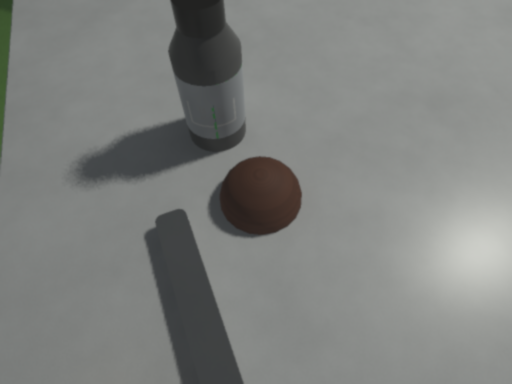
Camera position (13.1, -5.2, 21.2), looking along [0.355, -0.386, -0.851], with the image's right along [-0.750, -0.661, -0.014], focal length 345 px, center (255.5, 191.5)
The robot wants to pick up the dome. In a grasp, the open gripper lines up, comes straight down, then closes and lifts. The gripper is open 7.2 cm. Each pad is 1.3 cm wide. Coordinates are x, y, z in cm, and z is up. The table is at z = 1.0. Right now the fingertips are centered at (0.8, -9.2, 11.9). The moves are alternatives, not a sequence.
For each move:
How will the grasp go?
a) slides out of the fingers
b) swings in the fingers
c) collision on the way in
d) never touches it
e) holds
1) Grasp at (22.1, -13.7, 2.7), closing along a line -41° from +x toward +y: c
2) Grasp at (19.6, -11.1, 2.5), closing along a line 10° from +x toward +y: d
